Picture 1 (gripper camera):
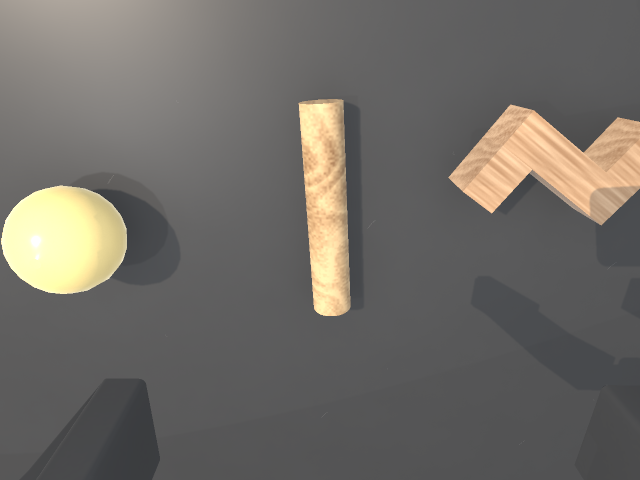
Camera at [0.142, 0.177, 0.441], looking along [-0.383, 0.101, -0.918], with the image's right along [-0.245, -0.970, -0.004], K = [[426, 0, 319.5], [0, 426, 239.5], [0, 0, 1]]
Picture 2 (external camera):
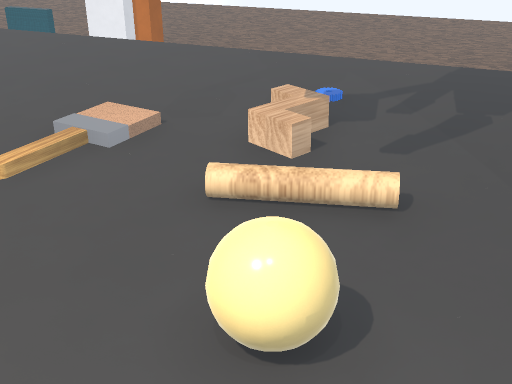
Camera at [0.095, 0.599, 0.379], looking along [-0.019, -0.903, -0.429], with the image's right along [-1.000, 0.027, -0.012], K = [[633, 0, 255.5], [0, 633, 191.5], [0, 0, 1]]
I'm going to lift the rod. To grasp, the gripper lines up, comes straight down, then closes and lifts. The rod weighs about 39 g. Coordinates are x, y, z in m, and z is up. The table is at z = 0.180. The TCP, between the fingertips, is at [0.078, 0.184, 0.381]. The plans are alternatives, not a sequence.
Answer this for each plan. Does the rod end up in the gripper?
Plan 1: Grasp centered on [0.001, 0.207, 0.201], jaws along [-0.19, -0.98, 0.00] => No
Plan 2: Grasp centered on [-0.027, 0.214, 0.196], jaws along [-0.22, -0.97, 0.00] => No
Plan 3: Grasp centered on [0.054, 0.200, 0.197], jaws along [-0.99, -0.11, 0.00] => No
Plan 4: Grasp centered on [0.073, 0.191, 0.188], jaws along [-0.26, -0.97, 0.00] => Yes
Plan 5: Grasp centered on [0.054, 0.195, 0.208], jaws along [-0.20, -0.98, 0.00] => No
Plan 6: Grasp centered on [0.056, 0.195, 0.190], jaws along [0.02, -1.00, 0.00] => Yes
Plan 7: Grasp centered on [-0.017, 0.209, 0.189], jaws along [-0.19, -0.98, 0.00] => Yes
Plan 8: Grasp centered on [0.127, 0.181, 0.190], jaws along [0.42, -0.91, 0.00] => No
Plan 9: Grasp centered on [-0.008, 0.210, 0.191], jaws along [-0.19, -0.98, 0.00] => Yes
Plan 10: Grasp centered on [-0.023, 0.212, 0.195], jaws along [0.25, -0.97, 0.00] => No
